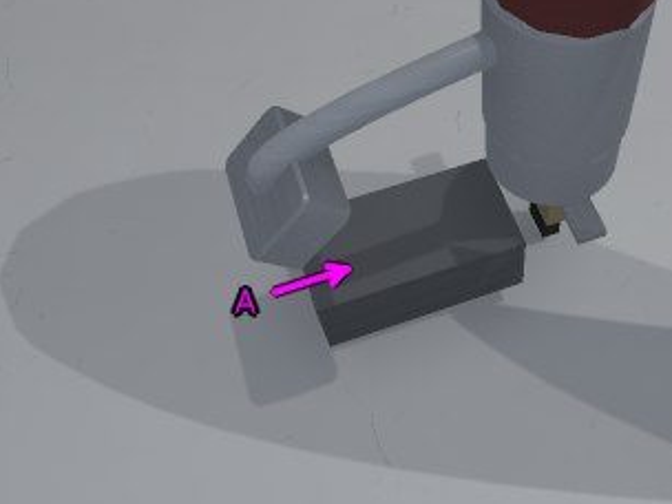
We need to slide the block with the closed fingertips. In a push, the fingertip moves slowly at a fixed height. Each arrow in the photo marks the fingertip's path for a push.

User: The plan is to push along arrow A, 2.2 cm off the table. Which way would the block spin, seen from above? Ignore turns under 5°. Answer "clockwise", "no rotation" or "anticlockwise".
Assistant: no rotation
